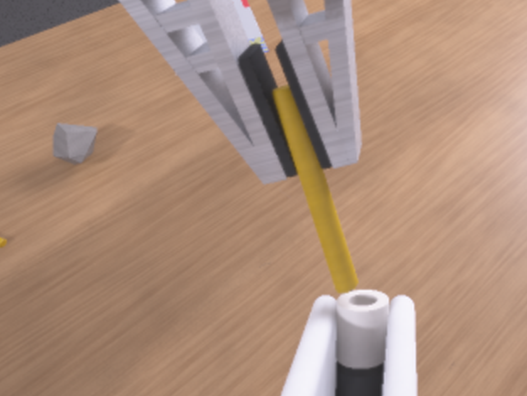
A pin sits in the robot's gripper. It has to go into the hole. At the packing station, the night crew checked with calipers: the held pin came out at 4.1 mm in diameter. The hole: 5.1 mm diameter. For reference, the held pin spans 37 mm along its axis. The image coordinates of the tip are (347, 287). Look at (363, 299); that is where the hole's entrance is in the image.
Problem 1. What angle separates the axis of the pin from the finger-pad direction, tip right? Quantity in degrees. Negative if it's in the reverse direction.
0
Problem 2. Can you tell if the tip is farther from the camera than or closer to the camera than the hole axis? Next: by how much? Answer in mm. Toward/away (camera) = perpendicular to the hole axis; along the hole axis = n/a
1 mm closer
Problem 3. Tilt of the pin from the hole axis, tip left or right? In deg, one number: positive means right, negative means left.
17
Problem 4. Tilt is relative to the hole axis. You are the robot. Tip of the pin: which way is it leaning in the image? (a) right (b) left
a
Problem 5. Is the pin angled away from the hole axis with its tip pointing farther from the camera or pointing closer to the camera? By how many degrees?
12 deg farther
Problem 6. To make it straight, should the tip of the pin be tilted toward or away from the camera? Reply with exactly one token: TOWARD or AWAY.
TOWARD
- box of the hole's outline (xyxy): [348, 294, 377, 305]
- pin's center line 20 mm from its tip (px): (313, 181)
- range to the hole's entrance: 10.1 cm
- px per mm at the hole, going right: 5.7
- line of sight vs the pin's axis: 59 deg
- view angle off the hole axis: 69 deg
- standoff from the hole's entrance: 2 mm
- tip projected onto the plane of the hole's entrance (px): (347, 301)
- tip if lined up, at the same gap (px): (363, 285)
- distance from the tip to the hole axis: 3 mm
